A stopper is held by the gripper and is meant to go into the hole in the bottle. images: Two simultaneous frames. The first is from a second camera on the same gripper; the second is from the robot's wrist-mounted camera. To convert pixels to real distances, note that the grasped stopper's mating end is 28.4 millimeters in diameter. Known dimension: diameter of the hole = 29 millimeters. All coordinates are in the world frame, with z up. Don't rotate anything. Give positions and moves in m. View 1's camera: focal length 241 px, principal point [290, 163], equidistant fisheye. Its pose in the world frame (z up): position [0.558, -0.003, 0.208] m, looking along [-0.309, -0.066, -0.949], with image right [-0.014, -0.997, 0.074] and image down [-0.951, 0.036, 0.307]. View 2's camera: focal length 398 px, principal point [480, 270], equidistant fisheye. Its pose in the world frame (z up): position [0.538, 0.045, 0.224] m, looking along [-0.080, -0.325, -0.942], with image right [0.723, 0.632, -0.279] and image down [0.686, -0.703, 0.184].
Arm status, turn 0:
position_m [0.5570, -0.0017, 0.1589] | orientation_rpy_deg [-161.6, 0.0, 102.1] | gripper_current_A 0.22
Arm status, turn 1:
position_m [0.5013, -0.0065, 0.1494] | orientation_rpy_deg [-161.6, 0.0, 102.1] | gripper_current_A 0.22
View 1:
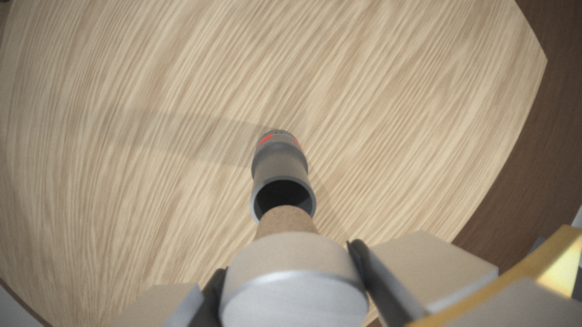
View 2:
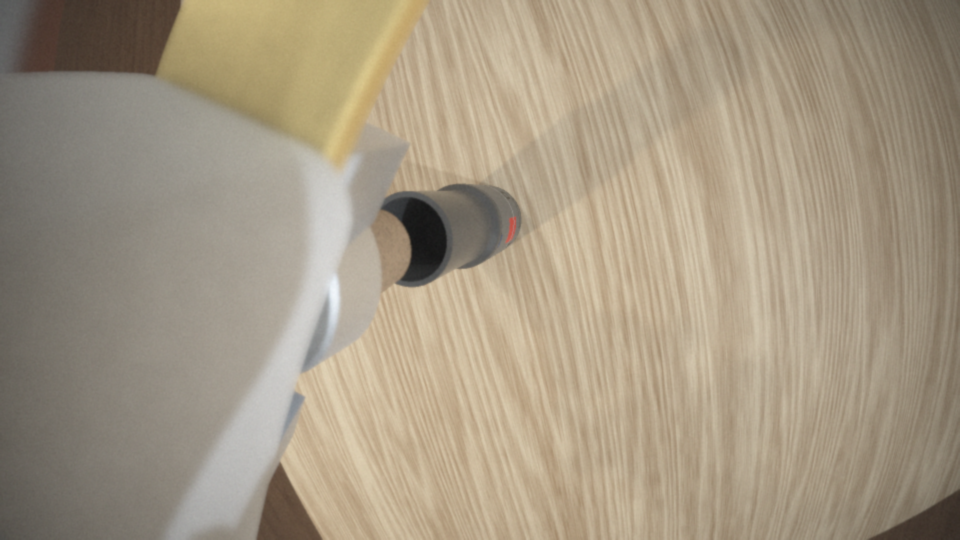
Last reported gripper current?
0.22 A
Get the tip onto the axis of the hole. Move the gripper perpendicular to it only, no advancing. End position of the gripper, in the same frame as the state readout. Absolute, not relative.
[0.5013, -0.0063, 0.1494]
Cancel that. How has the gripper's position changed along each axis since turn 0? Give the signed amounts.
[-0.0557, -0.0048, -0.0095]
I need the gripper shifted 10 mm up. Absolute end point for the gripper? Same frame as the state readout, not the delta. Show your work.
Now at [0.5013, -0.0065, 0.1494]
Move by [0.0000, 0.0000, 0.0100]
x: 0.5013 + 0.0000 = 0.5013
y: -0.0065 + 0.0000 = -0.0065
z: 0.1494 + 0.0100 = 0.1594
Answer: [0.5013, -0.0065, 0.1594]
